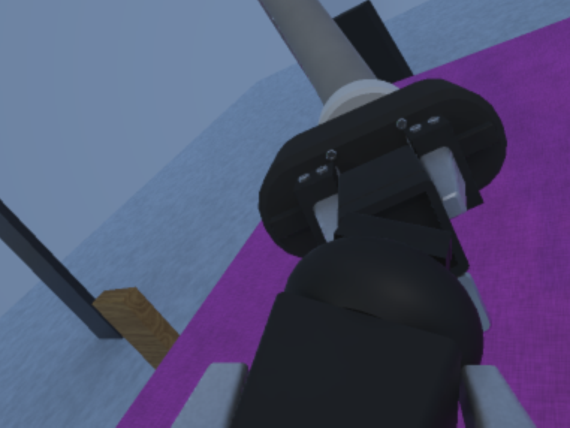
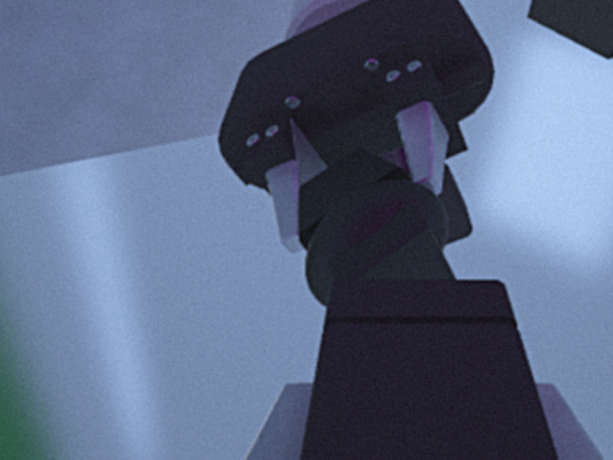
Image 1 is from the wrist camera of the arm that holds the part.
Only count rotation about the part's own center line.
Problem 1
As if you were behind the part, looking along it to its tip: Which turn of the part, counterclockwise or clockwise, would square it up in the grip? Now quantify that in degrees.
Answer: clockwise, 3°

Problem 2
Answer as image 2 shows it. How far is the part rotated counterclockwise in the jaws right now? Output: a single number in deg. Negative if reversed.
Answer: -3

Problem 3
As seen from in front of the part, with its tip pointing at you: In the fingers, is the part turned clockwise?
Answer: yes

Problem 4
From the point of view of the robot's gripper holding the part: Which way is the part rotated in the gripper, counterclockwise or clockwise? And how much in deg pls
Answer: counterclockwise, 3°
